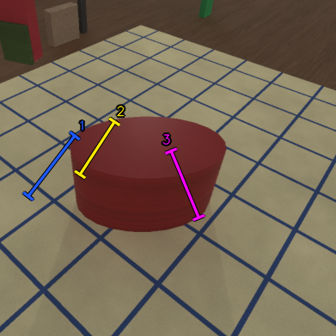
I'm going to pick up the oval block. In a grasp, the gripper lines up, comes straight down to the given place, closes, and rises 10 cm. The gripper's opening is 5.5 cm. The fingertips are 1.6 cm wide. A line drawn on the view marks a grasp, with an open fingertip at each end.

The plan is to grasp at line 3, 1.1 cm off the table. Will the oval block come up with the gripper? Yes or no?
Yes
